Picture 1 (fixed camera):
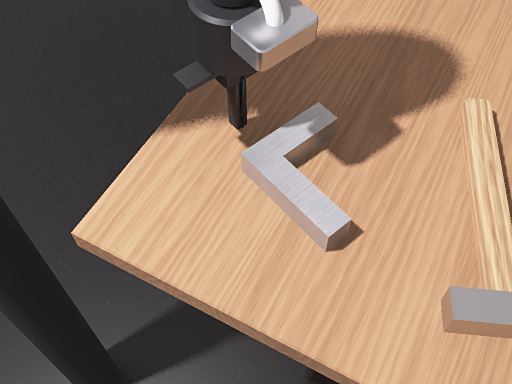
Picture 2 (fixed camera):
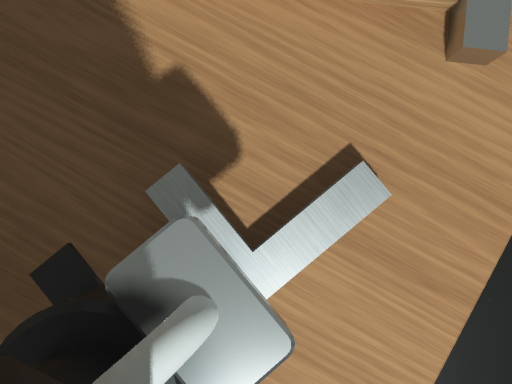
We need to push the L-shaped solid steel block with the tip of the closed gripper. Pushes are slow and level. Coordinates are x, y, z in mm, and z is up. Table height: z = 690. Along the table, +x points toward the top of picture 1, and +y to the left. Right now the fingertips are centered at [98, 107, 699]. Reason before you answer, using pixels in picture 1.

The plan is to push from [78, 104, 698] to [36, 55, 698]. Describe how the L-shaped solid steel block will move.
Center of mass: [296, 170]
Path: [240, 138] to [288, 170]
Looking along the push, its line passes 1 mm right of the center of mass.
That leaves almost no lever to turn it.
Answer: It slides along with almost no turn.
